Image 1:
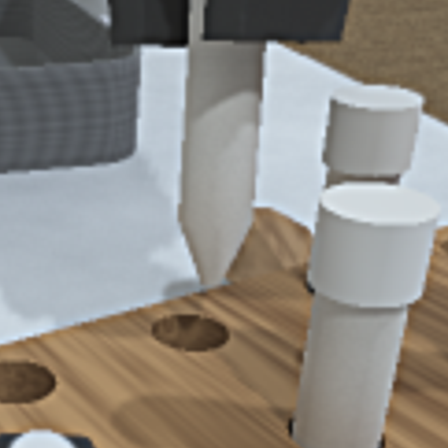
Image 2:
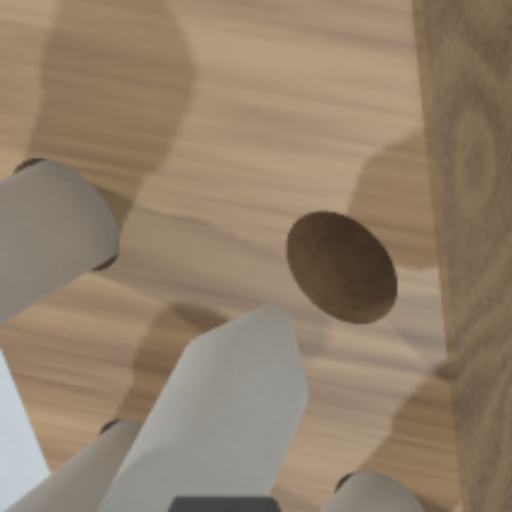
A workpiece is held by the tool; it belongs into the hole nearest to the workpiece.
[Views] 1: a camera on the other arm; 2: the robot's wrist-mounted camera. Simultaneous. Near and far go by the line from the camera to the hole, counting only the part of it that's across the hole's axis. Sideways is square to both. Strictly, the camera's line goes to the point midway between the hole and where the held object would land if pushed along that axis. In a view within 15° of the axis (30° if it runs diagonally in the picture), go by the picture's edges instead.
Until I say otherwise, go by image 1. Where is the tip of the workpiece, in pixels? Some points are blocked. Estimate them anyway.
(210, 285)
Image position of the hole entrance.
(190, 332)
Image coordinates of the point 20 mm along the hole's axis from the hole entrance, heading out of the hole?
(200, 227)
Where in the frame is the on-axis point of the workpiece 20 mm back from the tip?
(218, 166)
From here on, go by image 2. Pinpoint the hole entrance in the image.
(341, 269)
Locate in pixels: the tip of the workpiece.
(276, 315)
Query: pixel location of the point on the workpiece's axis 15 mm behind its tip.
(233, 406)
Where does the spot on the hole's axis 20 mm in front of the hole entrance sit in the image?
(241, 351)
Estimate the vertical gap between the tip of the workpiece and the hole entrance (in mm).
10.0
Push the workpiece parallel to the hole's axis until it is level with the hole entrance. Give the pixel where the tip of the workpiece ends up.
(323, 276)
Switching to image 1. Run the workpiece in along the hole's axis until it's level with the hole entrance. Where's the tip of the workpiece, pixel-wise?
(205, 336)
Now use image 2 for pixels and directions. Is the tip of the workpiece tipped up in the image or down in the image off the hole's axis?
up
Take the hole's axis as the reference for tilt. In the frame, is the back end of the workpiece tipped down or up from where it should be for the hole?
down
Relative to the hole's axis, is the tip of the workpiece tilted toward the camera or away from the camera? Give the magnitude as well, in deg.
4 degrees away
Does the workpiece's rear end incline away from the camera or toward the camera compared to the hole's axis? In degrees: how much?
4 degrees toward
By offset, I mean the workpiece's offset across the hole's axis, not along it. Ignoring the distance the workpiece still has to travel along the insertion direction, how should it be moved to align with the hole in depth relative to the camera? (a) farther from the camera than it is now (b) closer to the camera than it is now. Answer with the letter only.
b
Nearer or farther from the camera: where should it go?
nearer
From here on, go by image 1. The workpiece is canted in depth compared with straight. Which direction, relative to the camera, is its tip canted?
Toward the camera
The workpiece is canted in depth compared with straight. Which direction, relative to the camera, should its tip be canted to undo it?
Away from the camera
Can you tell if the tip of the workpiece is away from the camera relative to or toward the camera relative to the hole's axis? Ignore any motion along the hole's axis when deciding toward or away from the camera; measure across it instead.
toward
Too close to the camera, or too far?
Too close.
